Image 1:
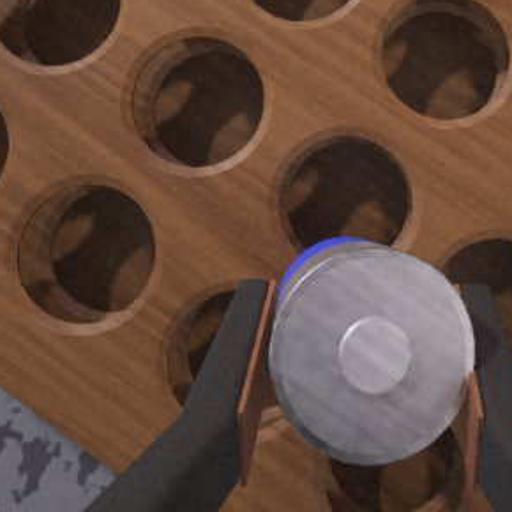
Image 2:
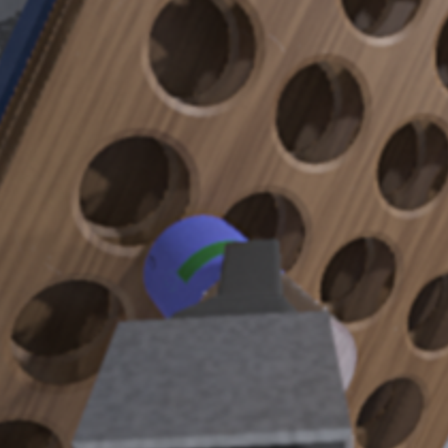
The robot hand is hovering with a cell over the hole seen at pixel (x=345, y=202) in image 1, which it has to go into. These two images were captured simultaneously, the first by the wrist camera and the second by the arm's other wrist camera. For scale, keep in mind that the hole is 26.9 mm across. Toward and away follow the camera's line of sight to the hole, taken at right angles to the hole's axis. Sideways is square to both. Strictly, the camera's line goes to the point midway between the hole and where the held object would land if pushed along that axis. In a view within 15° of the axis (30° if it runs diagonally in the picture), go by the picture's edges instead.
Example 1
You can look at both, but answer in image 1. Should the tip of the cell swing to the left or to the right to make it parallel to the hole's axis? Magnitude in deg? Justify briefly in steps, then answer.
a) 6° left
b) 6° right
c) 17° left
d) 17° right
Tip at (344, 305)
50 mm back along its center line: (374, 353)
If it were straight, that would be at (331, 364)
The difference has a component of 43.1 px to the right
At about 8.07 px/mm, that's 43.1 / 8.07 = 5.3 mm
Its rear end leans asin(5.3 / 50) = 6° that way, so its tip points to the left
Answer: b
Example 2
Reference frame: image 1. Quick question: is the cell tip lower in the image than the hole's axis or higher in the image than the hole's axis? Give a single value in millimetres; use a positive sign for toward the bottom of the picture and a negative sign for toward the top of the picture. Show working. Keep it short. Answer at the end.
Tip at (344, 305), hole at (345, 202)
Gap along the axis ≈ 1.4 mm
Pushed straight in, it lands at (344, 304)
Its miss has a component of 101.4 px toward the bottom of the picture
Scale that way ≈ 5.19 px/mm
Offset = 101.4 / 5.19 = 19.5 mm
Answer: 19.5
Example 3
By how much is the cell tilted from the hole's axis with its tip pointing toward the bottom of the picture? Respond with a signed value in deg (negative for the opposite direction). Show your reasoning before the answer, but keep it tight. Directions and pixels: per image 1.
Tip at (344, 305)
50 mm back along its center line: (374, 353)
If it were straight, that would be at (331, 364)
The difference has a component of 10.1 px toward the top of the picture
At about 8.44 px/mm, that's 10.1 / 8.44 = 1.2 mm
Its rear end leans asin(1.2 / 50) = 1° that way, so its tip points toward the bottom of the picture
Answer: 1
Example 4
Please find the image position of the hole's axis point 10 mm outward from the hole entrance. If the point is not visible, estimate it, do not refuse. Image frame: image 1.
(343, 203)
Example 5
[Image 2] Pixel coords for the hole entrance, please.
(261, 242)
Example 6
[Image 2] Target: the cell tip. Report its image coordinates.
(193, 264)
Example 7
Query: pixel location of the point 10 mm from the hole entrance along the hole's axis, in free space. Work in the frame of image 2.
(280, 255)
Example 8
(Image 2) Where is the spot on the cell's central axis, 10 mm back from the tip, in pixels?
(210, 282)
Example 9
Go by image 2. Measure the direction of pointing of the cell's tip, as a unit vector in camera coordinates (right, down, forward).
[-0.49, -0.36, 0.80]
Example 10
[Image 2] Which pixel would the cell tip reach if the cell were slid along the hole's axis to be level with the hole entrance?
(191, 262)
